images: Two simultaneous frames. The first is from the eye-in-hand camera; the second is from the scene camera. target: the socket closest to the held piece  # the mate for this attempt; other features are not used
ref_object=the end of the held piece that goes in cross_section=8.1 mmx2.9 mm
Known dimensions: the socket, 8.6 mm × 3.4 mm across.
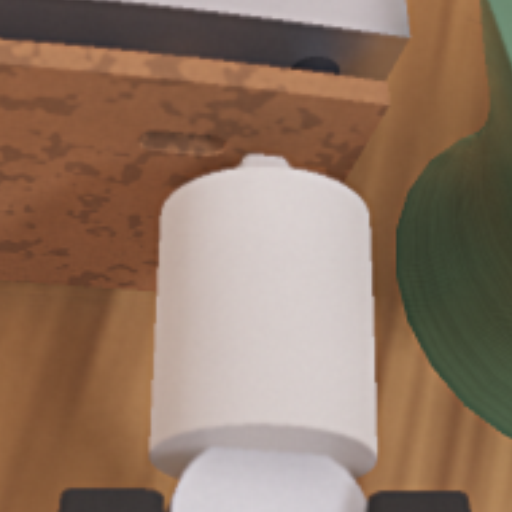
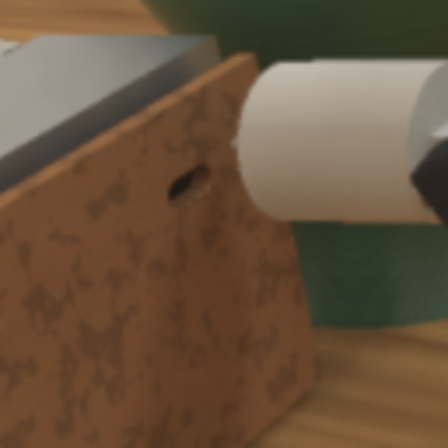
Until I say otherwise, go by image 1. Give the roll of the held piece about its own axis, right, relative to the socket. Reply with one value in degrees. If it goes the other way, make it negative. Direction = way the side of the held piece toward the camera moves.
-2

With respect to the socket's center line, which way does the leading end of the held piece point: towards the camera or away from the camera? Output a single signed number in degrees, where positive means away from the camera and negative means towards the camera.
1

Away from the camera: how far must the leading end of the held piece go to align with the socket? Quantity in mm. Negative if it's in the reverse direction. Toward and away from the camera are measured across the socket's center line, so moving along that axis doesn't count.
1

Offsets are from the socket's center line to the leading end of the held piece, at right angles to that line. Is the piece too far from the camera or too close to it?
Too close to the camera, by 1 mm.

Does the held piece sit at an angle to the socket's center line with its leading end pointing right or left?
Right
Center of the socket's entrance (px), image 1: [182, 143]
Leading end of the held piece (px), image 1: [265, 159]
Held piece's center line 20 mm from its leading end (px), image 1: [264, 348]
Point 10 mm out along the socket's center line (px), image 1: [182, 231]
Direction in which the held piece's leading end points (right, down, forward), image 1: [0.04, -0.93, 0.38]
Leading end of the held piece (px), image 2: [240, 140]
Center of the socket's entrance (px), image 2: [190, 186]
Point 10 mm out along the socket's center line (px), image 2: [261, 187]
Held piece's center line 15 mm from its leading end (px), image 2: [343, 141]
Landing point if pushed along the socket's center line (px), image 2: [221, 140]
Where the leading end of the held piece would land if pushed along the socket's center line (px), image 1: [264, 135]
